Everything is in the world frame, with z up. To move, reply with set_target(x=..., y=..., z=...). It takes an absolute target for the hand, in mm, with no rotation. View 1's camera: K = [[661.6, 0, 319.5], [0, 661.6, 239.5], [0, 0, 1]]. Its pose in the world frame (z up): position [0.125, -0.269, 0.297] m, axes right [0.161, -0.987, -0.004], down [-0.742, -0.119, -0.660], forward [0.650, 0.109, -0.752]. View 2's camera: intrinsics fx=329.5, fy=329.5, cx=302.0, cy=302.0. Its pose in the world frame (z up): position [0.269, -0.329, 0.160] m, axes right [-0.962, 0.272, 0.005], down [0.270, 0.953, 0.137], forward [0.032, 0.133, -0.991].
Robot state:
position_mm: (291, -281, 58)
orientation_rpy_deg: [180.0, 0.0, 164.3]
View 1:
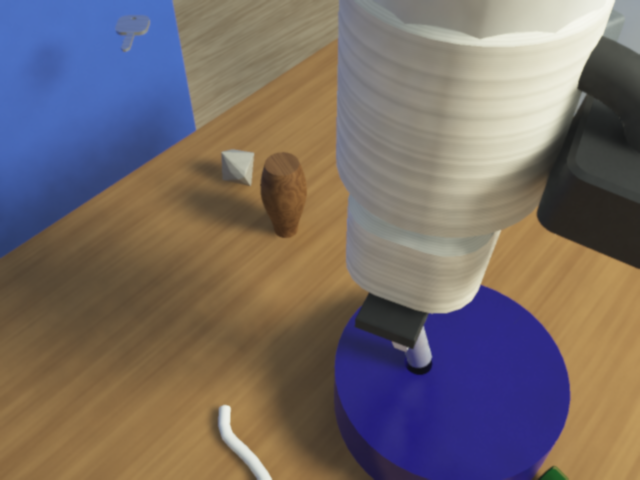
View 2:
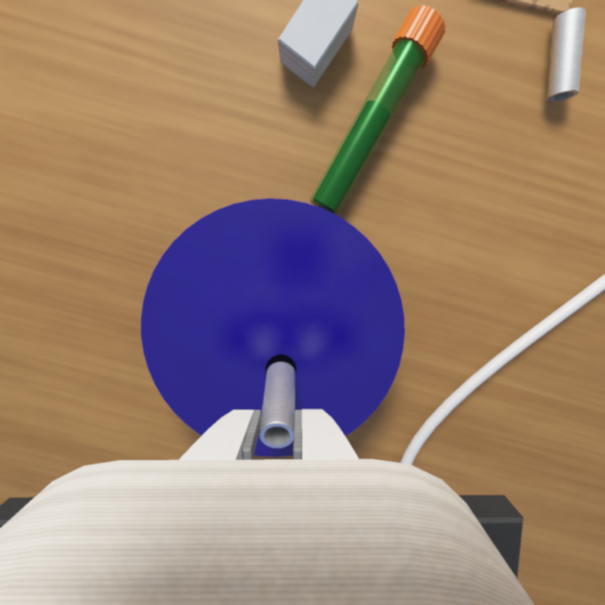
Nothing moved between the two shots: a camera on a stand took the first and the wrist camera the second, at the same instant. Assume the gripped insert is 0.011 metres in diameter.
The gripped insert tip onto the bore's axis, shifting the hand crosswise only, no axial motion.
set_target(x=291, y=-281, z=58)
